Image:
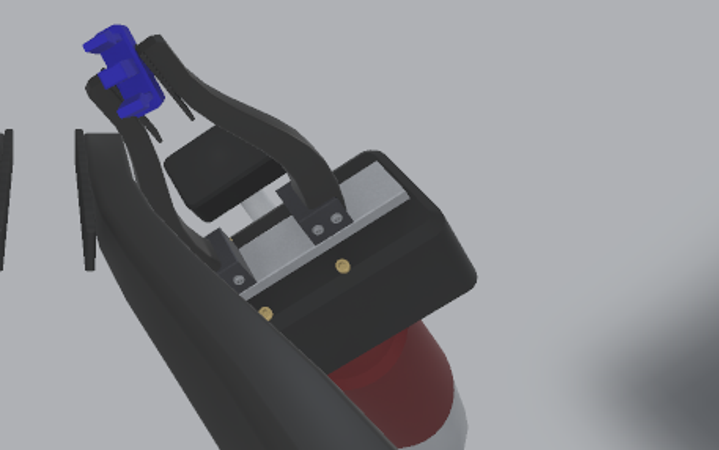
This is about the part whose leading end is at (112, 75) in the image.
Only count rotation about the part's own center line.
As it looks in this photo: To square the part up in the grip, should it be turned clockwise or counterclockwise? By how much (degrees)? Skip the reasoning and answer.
Counterclockwise, 8 degrees
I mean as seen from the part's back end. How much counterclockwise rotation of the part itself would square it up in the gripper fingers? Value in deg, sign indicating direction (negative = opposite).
-8
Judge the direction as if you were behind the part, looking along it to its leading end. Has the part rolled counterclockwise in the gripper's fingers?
Yes
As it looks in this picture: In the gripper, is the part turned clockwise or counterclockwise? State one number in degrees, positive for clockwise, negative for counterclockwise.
8
